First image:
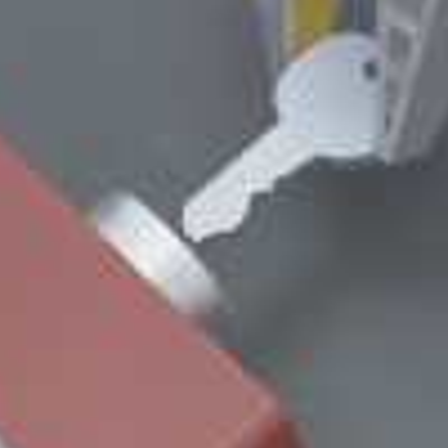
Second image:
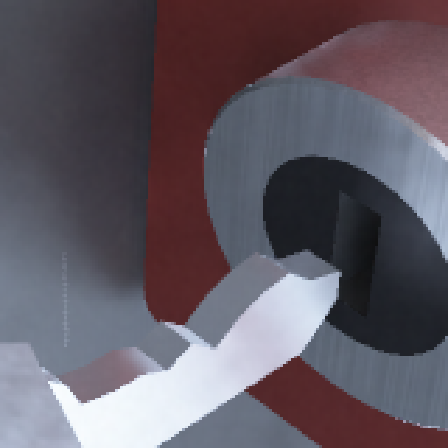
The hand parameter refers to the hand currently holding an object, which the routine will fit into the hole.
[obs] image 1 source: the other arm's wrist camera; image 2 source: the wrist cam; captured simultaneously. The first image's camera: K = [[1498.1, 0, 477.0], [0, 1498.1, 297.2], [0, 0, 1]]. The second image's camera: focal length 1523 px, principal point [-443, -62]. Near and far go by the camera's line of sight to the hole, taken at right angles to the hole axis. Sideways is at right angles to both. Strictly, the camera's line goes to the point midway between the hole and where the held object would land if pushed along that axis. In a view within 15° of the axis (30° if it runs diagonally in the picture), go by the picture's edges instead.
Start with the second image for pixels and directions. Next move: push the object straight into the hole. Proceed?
Yes. It's lined up and straight, so push it straight in.
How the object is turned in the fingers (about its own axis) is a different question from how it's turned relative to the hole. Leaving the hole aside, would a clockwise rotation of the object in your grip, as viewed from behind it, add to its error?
No
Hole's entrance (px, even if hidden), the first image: [175, 253]
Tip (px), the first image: [190, 239]
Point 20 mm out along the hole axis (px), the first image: [271, 168]
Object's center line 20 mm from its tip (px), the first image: [285, 155]
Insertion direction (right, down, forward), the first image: [-0.69, 0.67, -0.27]
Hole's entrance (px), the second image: [354, 254]
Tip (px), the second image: [321, 275]
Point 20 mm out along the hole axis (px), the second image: [138, 390]
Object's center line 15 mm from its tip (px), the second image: [159, 377]
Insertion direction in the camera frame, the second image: [0.87, -0.36, 0.34]
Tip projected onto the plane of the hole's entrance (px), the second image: [353, 254]
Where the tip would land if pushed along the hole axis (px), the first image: [175, 253]
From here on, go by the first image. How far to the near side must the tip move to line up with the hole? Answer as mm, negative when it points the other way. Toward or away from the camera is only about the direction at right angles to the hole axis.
0.0
